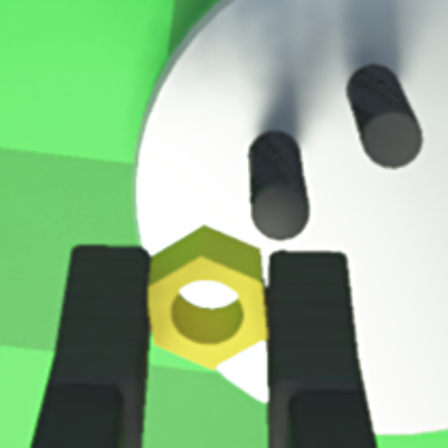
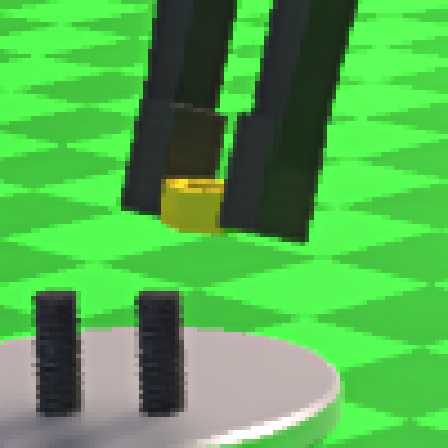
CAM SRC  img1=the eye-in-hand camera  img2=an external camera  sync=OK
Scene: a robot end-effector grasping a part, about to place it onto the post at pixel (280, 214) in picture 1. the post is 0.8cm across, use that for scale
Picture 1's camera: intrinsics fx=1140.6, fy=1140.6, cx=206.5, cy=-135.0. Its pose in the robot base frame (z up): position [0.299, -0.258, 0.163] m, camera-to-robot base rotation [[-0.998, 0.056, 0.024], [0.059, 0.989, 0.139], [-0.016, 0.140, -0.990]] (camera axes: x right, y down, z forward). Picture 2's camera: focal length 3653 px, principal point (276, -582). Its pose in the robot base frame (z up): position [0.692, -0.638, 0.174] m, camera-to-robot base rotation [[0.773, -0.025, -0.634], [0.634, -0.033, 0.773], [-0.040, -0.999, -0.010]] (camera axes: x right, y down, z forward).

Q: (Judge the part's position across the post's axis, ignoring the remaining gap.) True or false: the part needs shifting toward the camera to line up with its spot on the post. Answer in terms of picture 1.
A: True
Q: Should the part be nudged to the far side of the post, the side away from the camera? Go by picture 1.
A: No
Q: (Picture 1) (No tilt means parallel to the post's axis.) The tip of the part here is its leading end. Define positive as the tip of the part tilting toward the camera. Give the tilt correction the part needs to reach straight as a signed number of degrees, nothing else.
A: -7.8
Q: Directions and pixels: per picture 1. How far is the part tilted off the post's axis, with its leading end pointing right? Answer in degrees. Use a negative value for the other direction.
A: 2.5
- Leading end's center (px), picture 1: (210, 276)
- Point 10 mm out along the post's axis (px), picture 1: (284, 251)
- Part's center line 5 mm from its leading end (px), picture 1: (207, 303)
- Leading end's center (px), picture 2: (205, 228)
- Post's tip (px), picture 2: (158, 293)
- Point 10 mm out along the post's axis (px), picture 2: (155, 232)
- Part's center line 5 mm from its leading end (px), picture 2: (207, 197)
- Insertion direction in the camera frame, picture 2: [0.04, 1.00, 0.01]
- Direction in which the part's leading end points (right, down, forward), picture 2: [-0.08, 0.99, -0.07]
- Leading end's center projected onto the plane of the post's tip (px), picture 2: (207, 297)
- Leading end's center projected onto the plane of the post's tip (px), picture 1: (211, 232)
